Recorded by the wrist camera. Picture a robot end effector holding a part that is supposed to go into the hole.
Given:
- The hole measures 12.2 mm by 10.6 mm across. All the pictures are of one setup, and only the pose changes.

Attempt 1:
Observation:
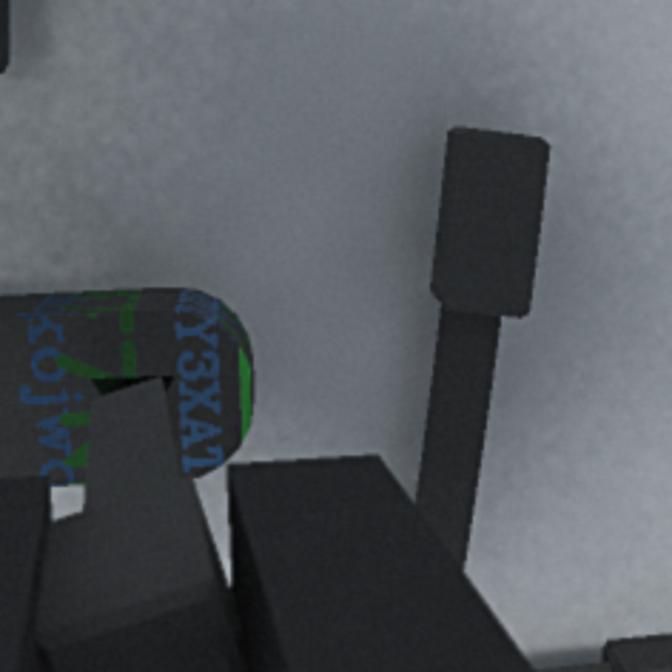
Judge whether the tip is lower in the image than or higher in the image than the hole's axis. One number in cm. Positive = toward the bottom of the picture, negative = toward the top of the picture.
-0.2
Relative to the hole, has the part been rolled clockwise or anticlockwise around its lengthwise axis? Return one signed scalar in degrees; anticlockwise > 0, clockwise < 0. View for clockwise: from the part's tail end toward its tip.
+15
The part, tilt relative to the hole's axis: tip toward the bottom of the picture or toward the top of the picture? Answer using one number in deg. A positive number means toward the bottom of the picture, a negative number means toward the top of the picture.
+1
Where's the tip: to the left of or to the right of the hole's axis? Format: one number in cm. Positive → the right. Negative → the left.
+0.1

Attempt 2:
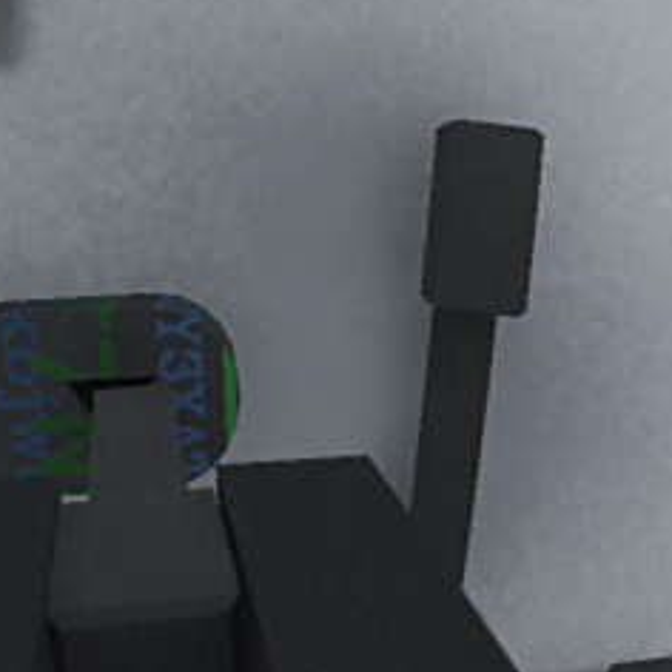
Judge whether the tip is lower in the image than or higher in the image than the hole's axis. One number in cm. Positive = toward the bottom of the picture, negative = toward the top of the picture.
0.0
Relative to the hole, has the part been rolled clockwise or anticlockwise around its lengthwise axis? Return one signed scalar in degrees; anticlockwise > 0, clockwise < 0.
+3
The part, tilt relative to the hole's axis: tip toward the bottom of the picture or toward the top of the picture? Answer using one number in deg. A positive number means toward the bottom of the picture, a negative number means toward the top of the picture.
-3
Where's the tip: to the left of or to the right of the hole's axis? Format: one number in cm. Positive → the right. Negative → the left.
+0.3

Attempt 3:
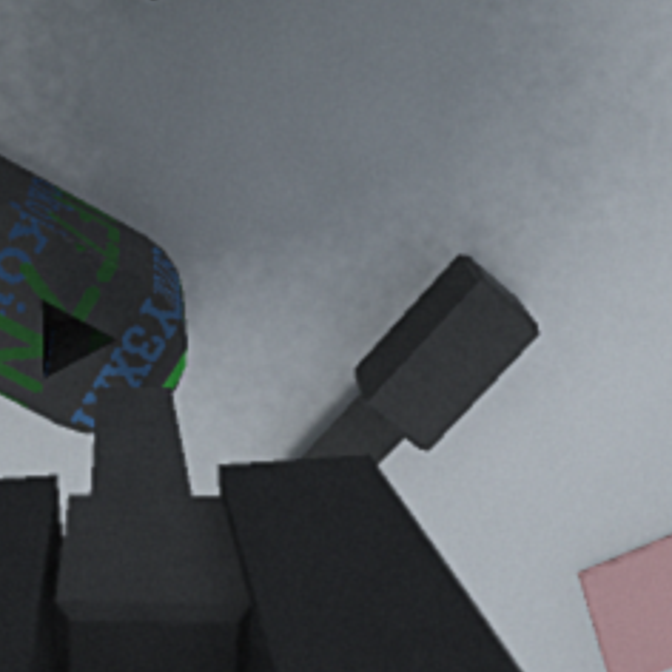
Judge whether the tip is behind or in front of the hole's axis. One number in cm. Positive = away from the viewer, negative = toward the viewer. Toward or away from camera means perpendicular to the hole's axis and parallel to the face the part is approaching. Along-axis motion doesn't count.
+0.5
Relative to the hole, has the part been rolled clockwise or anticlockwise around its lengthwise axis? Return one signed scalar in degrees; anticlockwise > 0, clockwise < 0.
+29
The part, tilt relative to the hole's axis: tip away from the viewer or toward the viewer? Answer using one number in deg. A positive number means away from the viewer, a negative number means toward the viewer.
+12
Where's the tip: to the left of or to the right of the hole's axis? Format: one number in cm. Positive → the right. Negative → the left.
+1.0

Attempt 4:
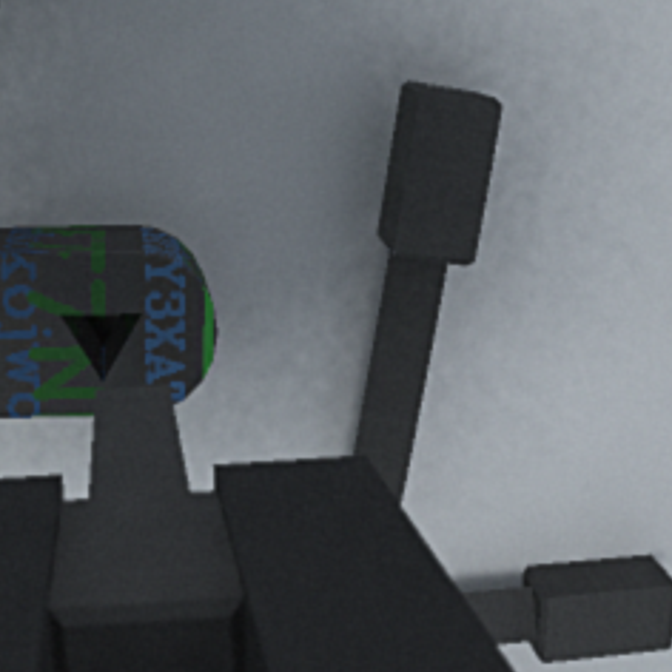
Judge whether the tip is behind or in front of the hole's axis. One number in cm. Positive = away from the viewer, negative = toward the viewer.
+0.4
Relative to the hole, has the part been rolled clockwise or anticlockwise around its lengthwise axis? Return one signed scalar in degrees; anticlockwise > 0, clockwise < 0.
+2
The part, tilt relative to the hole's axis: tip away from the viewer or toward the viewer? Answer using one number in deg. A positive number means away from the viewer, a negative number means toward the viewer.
+5
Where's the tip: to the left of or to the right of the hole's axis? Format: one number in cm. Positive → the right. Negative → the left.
+0.4

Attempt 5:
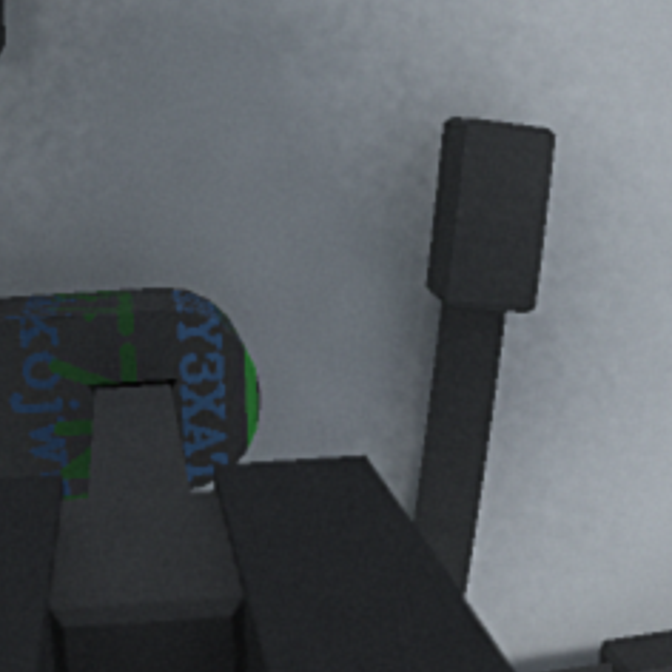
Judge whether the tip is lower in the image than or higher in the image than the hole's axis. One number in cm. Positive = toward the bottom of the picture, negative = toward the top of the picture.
0.0
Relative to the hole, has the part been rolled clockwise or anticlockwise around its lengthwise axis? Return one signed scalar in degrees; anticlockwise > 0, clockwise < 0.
0
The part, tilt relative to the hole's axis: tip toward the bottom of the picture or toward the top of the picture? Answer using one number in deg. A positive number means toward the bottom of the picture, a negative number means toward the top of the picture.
0
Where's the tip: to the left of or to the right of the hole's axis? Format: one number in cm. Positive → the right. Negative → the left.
0.0

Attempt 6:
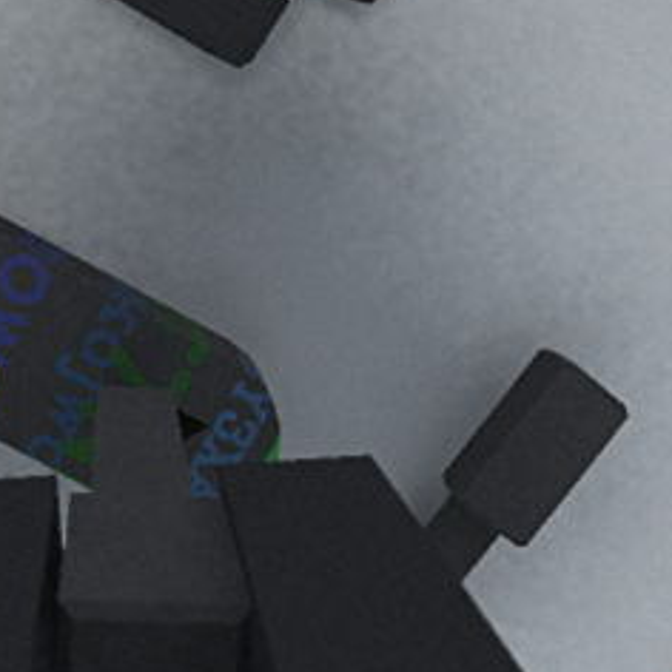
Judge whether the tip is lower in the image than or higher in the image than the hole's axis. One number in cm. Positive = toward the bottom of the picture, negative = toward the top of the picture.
-0.3
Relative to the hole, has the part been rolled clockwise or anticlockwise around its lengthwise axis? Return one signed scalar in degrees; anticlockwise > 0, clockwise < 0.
+26
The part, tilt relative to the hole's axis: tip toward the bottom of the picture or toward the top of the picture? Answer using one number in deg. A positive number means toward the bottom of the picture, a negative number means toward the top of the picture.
-2
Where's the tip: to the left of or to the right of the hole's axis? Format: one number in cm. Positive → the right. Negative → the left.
-0.3
